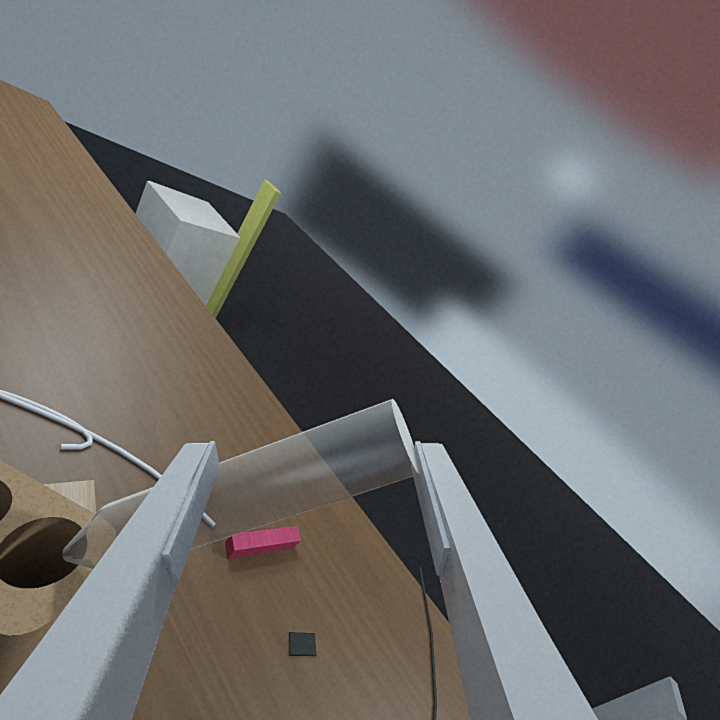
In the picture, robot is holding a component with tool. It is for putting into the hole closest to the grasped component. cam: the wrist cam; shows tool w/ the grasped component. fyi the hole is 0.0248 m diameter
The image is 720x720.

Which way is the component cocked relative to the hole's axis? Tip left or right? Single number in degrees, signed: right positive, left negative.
-32
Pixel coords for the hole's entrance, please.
[43, 550]
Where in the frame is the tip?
[70, 552]
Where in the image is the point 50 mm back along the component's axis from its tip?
[190, 510]
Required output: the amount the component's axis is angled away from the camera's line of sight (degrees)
38 degrees
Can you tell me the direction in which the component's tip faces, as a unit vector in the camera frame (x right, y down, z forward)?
[-0.92, 0.36, 0.16]
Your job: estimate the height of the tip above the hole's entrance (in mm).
4 mm
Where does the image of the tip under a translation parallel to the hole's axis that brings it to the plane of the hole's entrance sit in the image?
[68, 557]
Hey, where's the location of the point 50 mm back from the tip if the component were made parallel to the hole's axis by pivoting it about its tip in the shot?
[111, 466]
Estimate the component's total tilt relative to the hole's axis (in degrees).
33 degrees
